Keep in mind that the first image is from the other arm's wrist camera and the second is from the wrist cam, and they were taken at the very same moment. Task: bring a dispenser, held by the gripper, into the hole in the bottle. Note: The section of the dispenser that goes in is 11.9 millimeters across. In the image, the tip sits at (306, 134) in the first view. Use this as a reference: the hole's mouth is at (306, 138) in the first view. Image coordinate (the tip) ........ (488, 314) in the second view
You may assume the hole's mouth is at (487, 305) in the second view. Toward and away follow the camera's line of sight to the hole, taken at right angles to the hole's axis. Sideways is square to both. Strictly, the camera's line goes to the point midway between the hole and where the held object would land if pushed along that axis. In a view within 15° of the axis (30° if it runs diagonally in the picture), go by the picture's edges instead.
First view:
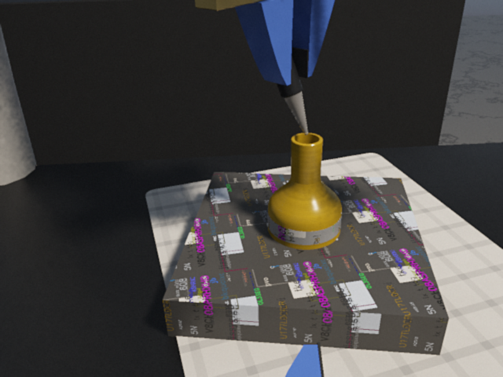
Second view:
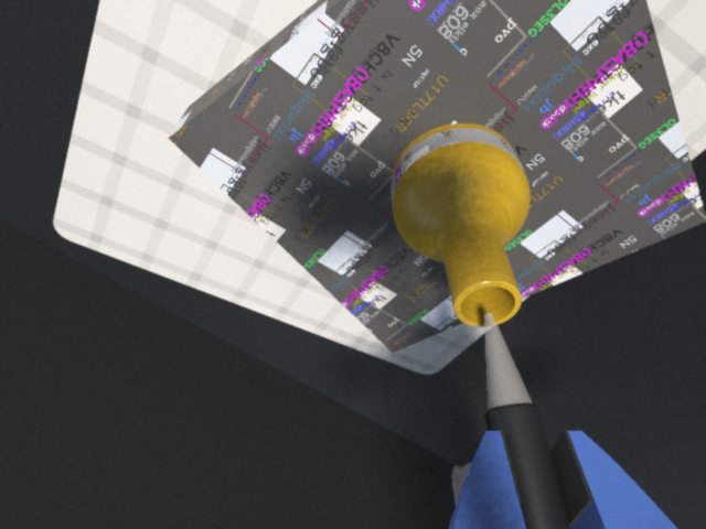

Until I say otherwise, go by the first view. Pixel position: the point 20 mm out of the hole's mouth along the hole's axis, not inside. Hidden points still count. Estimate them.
(308, 109)
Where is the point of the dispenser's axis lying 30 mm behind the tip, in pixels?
(291, 90)
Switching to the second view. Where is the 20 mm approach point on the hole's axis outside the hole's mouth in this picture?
(502, 359)
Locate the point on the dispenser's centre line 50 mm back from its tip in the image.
(531, 498)
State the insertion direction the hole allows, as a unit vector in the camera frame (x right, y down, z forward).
[0.01, -0.67, 0.75]
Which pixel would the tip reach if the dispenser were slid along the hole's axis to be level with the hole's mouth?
(486, 307)
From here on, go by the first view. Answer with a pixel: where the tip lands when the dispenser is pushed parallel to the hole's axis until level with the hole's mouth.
(306, 138)
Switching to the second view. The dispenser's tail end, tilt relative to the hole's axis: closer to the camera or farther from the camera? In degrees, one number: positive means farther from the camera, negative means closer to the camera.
21.7
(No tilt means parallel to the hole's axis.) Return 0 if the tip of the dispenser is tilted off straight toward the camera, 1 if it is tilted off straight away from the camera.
0
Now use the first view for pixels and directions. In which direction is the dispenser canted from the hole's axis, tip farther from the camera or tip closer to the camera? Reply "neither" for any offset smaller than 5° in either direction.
closer
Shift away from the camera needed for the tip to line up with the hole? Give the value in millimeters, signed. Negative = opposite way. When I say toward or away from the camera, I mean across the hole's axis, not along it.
-1
